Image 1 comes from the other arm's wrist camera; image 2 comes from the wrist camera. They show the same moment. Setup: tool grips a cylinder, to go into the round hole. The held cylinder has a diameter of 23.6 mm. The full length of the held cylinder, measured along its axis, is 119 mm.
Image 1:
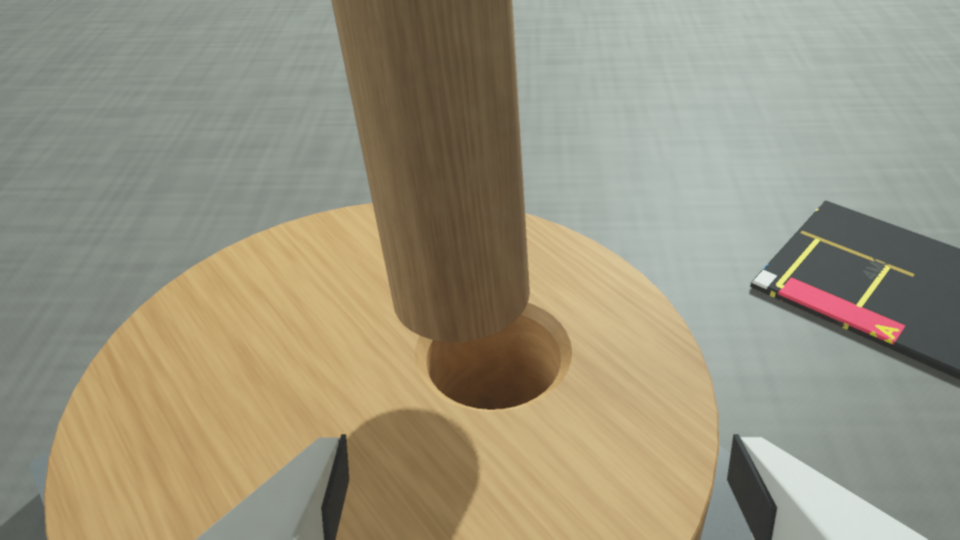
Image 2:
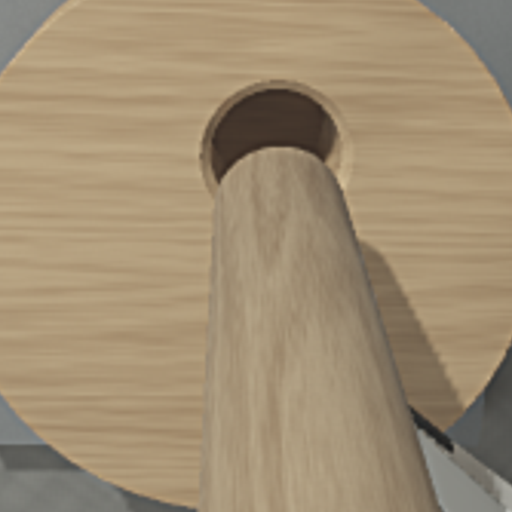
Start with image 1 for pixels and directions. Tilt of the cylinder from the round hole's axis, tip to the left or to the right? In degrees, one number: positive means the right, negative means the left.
2

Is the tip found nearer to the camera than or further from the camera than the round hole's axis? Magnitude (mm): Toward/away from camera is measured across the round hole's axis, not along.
nearer, 2.6 mm

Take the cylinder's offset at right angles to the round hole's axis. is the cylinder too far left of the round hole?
yes

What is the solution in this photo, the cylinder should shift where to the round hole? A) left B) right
B

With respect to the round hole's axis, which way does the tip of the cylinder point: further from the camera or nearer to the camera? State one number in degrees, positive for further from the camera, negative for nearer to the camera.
-1

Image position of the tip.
(461, 293)

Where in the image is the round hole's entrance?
(493, 349)

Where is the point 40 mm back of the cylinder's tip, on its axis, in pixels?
(433, 78)

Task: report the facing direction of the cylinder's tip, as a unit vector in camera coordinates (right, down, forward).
[0.09, 0.78, 0.62]

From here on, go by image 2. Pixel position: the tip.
(279, 211)

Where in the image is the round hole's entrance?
(277, 157)

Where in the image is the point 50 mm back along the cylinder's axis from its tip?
(293, 322)

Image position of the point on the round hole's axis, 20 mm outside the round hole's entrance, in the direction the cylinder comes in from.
(286, 184)

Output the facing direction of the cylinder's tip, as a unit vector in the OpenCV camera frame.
[0.00, -0.37, 0.93]

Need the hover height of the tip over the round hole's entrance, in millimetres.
16.9 mm

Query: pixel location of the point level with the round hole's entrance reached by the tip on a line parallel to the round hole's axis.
(272, 185)

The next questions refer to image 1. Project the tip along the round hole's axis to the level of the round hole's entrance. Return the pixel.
(466, 361)

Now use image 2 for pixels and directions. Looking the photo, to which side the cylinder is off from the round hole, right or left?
Left

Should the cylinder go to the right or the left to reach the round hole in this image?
The right
